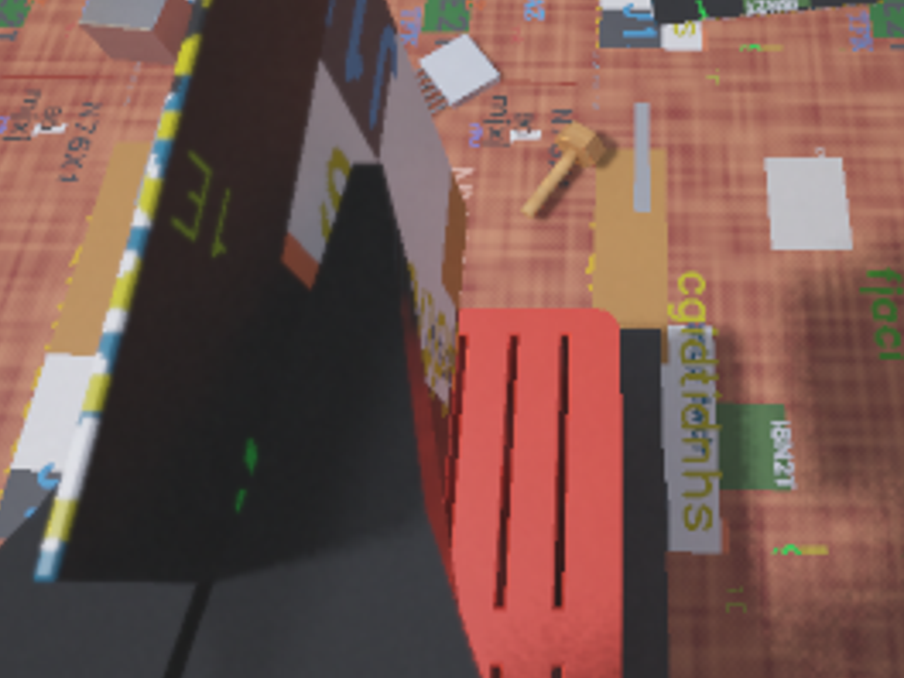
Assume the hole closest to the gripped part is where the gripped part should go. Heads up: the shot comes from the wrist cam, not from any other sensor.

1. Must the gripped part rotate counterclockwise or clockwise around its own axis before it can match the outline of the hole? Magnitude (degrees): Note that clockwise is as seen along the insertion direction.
0.0°

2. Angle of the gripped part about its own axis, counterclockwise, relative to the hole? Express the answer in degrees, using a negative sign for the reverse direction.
0.0

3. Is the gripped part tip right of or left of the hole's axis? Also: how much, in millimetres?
Left, 1.1 mm

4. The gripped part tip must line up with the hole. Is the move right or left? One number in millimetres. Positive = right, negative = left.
1.1

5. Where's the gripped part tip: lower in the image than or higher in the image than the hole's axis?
Higher
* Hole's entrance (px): (507, 462)
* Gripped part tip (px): (451, 380)
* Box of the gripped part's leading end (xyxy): [431, 218, 467, 576]
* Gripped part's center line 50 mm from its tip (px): (359, 263)
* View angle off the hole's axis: 10.0°

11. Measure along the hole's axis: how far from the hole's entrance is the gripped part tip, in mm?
Unclear from nearly end-on: roughly 61 to 81 mm. A look from the side would help.
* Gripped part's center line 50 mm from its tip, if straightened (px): (359, 263)
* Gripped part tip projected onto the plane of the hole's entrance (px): (503, 447)
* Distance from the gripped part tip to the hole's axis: 3.2 mm
